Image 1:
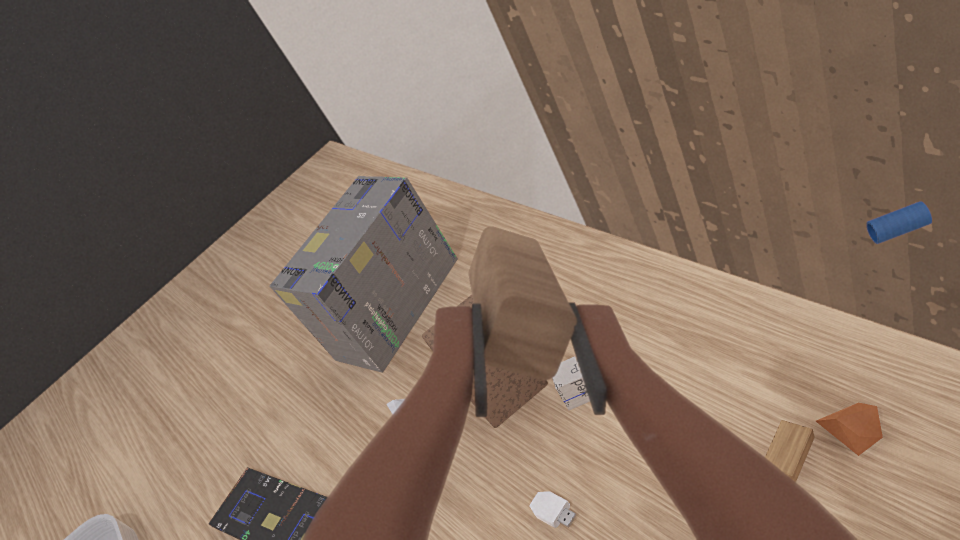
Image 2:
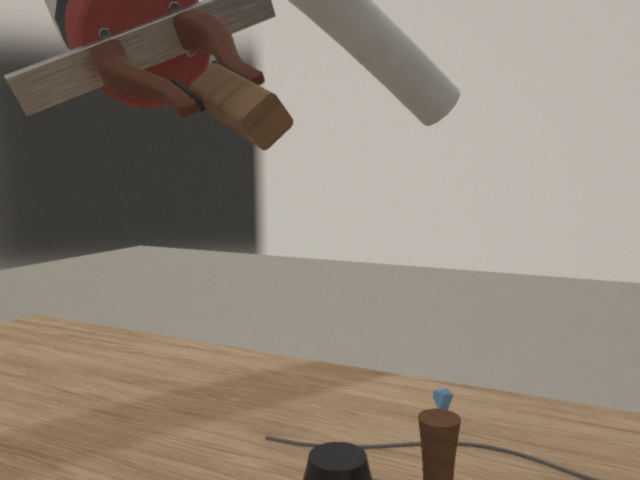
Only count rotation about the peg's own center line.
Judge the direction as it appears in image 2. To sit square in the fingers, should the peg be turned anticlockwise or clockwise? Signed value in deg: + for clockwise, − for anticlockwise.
18.7
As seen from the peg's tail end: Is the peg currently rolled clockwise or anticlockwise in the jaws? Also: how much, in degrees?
clockwise, 18.7 deg
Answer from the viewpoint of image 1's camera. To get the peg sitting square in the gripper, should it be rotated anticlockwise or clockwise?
anticlockwise
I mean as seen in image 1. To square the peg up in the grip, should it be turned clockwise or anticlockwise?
anticlockwise
